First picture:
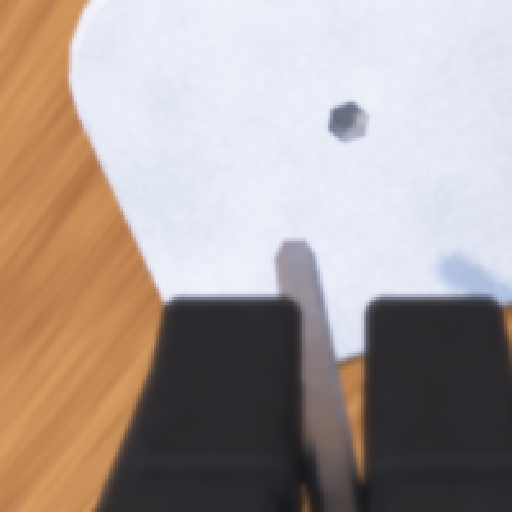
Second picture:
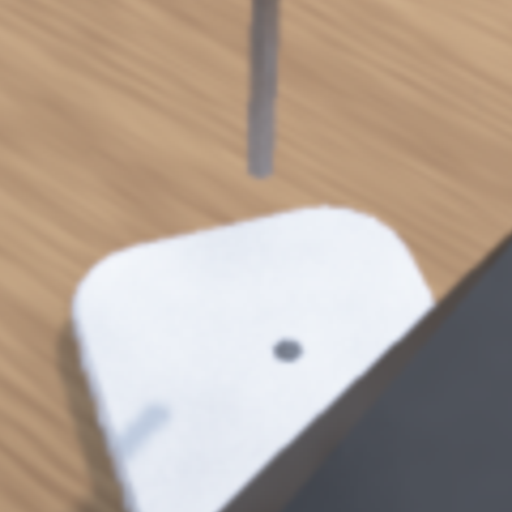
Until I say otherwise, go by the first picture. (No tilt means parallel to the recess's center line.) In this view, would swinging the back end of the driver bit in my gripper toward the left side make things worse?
No
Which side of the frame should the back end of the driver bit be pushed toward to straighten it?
Left
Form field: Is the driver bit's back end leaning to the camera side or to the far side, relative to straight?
The back end leans 3° to the camera side.
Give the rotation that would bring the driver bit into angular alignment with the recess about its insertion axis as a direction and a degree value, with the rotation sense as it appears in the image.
anticlockwise 18 deg
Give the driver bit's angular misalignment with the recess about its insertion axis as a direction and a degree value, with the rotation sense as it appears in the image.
clockwise 18 deg
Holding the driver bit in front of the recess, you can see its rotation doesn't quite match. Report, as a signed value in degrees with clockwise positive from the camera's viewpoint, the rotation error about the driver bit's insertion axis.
+18 degrees
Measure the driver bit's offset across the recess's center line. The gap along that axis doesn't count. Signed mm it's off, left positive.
5.8 mm
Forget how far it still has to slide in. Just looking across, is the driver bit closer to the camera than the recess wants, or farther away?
farther away
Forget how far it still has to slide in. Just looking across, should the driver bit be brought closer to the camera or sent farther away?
closer
